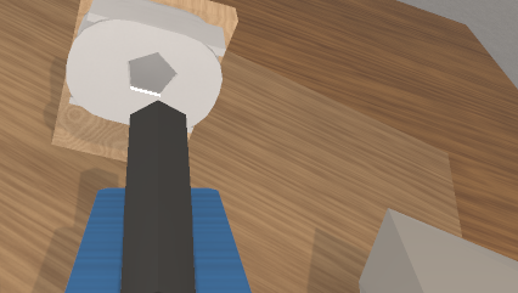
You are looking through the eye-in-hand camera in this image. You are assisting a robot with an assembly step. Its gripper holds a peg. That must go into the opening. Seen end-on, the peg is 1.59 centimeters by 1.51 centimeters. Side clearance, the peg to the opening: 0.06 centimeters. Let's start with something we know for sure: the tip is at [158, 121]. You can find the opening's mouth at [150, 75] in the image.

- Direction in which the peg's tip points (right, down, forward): [0.00, -0.66, 0.75]
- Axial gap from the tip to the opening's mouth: 34.4 mm
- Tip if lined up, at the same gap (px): [143, 138]
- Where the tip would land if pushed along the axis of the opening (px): [162, 59]
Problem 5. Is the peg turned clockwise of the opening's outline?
No.
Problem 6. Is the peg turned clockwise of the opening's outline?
No.
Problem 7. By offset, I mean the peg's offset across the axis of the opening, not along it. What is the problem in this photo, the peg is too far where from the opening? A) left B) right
B
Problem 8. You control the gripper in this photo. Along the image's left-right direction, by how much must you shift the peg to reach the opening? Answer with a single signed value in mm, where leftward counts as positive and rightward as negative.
+3.6 mm
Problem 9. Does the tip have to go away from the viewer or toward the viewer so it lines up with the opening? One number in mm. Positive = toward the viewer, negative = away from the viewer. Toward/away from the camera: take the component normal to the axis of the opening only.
-6.8
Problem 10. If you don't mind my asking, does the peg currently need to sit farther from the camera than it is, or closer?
farther
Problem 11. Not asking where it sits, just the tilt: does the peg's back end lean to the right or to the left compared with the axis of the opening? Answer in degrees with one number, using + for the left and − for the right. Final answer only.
-3.1
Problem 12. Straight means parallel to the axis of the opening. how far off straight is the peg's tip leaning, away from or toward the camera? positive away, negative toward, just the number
-7.2°
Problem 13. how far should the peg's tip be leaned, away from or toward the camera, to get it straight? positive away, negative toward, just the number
+7.2°
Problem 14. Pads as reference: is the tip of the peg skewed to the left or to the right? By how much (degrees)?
0.0°
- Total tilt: 7.9°
